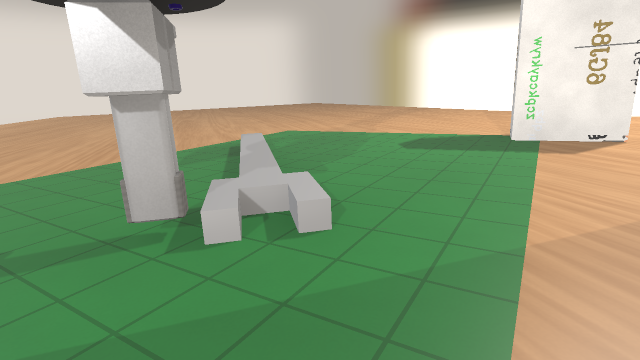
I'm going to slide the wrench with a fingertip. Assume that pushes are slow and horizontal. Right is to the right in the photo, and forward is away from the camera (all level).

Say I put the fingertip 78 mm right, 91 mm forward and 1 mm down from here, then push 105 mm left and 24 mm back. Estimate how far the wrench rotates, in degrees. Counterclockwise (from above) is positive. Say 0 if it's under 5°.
-29
